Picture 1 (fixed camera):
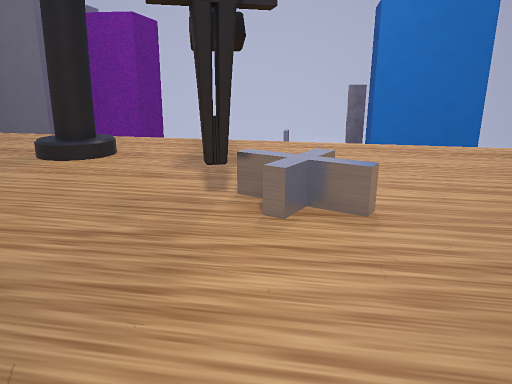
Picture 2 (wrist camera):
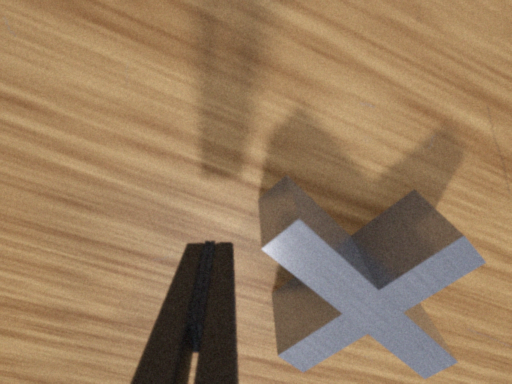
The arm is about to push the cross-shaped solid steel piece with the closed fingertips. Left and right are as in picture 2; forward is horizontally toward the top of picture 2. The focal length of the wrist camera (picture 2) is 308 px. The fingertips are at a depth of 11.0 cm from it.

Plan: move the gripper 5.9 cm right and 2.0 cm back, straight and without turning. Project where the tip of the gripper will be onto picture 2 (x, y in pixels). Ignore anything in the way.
[365, 291]

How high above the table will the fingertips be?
2.6 cm

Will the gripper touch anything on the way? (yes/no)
yes
